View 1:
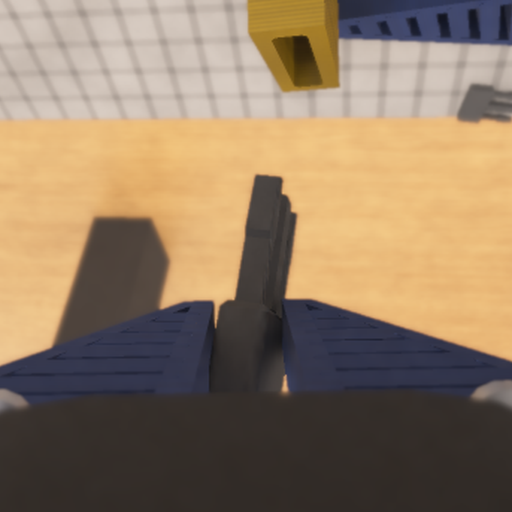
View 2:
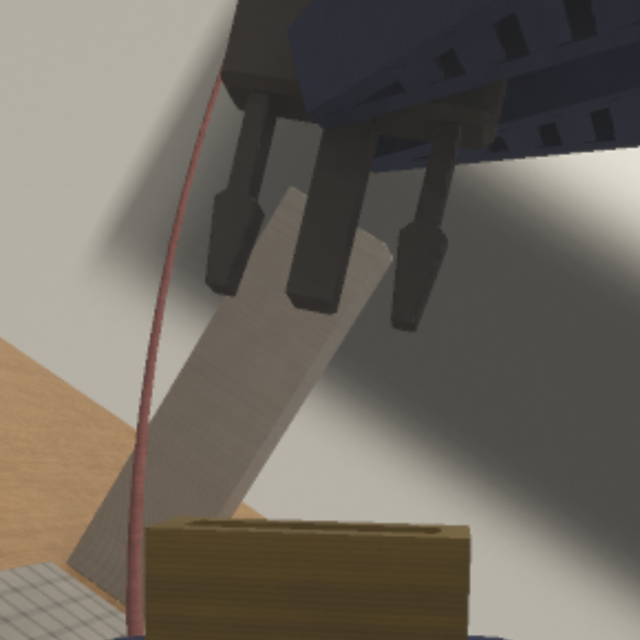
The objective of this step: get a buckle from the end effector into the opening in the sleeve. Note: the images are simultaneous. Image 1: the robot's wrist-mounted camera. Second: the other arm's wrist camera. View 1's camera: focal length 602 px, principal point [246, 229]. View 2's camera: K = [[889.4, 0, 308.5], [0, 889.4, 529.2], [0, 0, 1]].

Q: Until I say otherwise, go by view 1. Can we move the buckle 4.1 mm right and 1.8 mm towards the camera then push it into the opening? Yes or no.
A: No. Swing the buckle's back end 9.4° right and 10.2° away from the camera, pivoting on its leading end. Then make that move, and push it straight in.
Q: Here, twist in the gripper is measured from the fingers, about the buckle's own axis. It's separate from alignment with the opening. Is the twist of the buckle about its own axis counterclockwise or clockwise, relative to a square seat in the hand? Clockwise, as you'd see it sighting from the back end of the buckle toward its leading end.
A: counterclockwise
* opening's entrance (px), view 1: [300, 64]
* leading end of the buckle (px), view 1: [278, 196]
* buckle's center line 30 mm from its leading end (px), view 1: [249, 381]
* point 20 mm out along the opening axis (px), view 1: [303, 185]
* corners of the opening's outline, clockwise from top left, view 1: [270, 38], [307, 34], [323, 85], [294, 87]
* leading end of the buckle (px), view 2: [310, 307]
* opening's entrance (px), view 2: [312, 526]
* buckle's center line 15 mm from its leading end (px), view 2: [345, 160]
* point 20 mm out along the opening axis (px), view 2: [315, 317]
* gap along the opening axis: 21.5 mm
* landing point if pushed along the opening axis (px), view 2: [307, 521]
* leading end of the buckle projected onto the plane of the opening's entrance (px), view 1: [275, 69]
